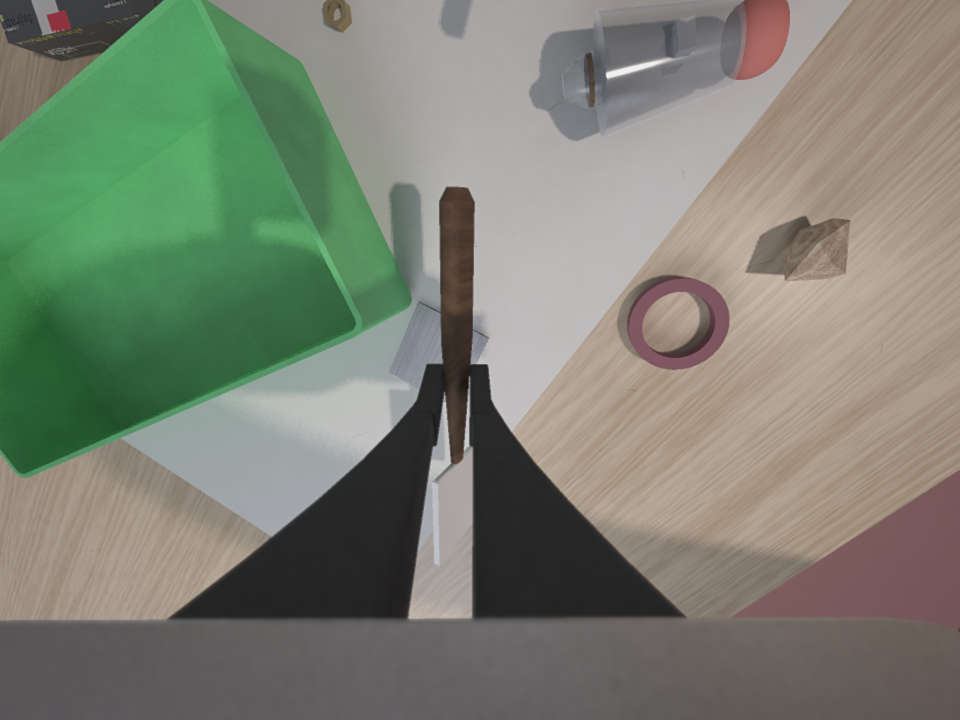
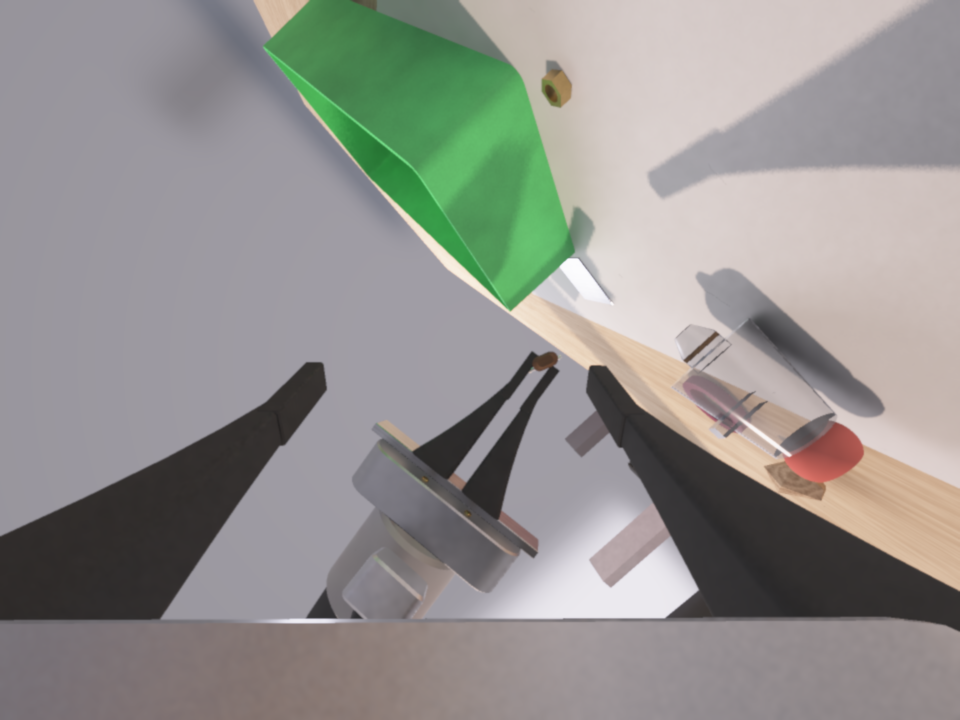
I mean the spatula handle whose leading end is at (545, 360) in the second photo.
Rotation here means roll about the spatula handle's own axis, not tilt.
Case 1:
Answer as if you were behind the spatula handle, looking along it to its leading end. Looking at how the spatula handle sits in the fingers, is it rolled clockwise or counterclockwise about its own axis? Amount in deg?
counterclockwise, 29.3°
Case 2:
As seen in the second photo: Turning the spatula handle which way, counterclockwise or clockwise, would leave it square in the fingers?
counterclockwise
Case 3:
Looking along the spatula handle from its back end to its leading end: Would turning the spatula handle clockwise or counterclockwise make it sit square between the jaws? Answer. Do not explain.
clockwise
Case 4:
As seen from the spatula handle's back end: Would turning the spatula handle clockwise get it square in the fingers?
yes
